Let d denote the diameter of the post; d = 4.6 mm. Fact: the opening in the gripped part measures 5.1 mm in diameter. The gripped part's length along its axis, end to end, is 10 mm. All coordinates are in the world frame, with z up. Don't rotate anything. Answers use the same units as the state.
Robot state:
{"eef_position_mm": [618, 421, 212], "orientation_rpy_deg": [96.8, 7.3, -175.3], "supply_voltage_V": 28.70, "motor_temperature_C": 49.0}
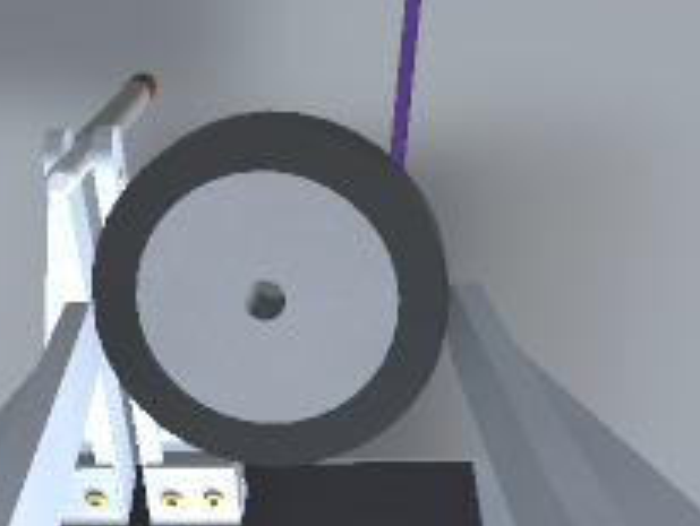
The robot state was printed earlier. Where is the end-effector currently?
[618, 421, 212]
